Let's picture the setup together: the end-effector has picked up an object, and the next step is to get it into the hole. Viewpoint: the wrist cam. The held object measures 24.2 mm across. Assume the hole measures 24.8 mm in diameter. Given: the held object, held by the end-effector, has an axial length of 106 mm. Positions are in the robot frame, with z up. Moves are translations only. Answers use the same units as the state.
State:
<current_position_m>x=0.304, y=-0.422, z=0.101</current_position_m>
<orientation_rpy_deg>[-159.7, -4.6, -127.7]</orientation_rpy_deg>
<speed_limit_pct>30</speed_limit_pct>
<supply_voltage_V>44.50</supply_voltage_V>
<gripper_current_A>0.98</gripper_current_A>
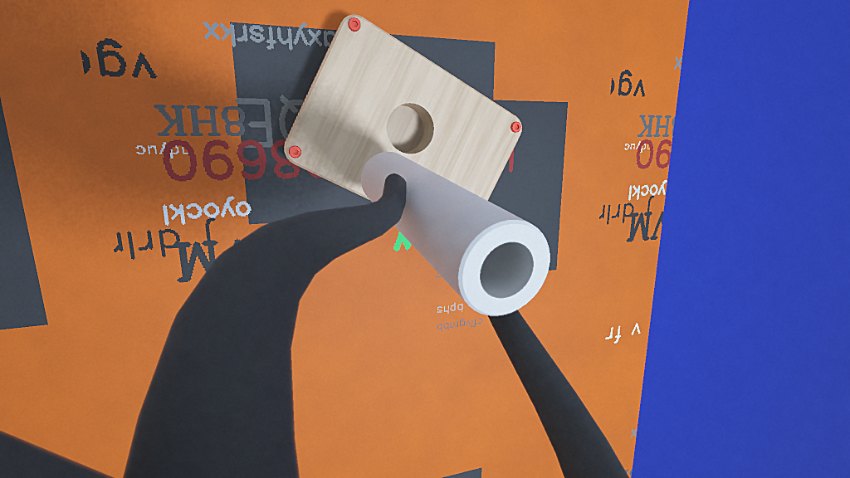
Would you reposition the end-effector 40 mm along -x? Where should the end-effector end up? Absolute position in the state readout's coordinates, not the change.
x=0.264, y=-0.422, z=0.101
